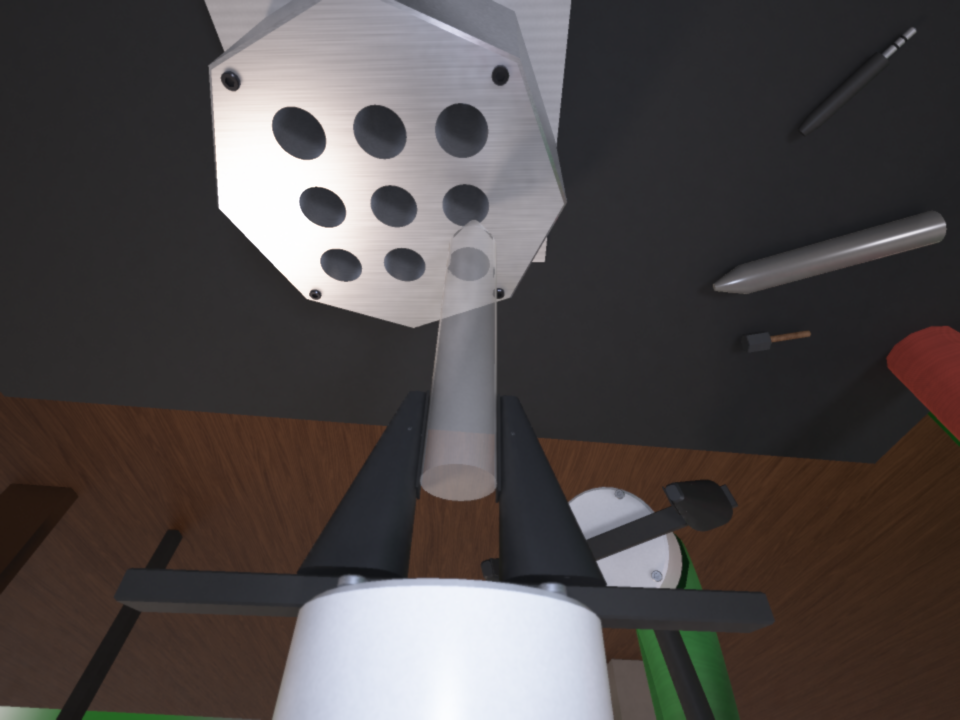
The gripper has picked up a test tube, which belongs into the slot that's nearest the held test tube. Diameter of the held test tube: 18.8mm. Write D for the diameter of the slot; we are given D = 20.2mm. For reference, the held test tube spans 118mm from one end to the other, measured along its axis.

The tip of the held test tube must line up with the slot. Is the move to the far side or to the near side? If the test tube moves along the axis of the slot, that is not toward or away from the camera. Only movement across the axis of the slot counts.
near side
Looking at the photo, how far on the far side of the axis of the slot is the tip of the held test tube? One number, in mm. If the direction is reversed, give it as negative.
3
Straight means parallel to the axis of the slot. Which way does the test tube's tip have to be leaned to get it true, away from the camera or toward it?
Toward
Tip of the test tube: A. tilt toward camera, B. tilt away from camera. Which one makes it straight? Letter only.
A
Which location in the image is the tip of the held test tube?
x=474, y=224
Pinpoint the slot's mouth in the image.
x=465, y=206
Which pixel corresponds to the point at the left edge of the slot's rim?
x=442, y=204
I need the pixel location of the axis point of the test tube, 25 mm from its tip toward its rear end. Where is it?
x=471, y=259
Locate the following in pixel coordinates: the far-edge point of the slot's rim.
x=464, y=226
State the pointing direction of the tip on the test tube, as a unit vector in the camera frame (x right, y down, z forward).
[0.02, -0.73, 0.68]
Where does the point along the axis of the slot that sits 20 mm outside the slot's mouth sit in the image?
x=463, y=233
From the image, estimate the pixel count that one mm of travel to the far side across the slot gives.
2.1
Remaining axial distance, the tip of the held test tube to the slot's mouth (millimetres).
9 mm
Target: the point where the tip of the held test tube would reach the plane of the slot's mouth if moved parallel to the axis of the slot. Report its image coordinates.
x=474, y=212
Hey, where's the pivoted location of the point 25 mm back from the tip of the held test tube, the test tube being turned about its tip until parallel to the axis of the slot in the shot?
x=472, y=261
